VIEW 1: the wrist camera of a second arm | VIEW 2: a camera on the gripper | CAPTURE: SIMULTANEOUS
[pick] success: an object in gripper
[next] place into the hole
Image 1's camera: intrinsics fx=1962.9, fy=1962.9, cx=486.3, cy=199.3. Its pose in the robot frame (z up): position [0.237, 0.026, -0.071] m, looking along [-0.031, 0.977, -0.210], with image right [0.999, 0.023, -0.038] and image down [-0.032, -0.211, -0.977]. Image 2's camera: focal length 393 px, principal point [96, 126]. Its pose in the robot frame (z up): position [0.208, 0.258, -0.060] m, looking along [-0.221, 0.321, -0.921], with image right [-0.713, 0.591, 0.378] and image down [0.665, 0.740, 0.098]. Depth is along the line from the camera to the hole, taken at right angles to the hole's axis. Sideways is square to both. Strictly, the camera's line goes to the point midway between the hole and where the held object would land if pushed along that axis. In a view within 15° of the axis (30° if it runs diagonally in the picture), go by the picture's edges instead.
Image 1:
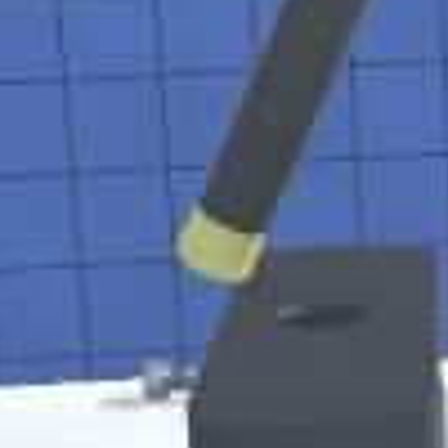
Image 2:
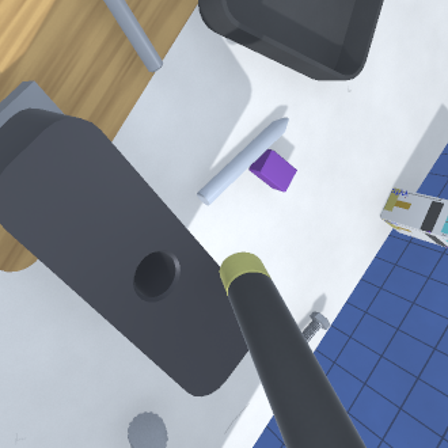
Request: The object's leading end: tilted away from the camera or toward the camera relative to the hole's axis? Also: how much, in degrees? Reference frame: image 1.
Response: away, 10 degrees
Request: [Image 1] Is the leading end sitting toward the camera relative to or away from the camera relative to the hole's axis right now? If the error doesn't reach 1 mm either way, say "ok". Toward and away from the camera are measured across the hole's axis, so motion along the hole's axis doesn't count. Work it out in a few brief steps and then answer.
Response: Image 1: leading end at [211, 265], hole at [320, 315]
Image 2: leading end at [240, 268], hole at [157, 275]
Let g be the gap along the axis, d the offset away from image 1's camera, and s the offset to the right in image 1
s ≈ -17.9 mm
In image 1 it looks 9.8 mm out along the axis: 0.96 g + 0.26 d + 0.01 s = 9.8
In image 2 it looks 18.4 mm out along the axis: 0.65 g + 0.76 d + 0.03 s = 18.4
Solving: g = 4.7 mm, d = 20.9 mm
=> away
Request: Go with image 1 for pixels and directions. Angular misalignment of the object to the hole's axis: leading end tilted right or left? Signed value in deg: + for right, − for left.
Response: -25
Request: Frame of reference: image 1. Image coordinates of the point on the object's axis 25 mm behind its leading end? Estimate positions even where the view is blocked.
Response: [265, 141]
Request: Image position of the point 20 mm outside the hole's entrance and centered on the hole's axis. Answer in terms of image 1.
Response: [313, 197]
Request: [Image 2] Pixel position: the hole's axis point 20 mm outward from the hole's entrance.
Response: [198, 311]
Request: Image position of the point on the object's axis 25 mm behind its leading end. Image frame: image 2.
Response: [270, 332]
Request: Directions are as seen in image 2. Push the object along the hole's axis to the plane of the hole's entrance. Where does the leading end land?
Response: [230, 262]
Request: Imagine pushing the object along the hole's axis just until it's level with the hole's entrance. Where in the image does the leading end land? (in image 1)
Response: [213, 291]
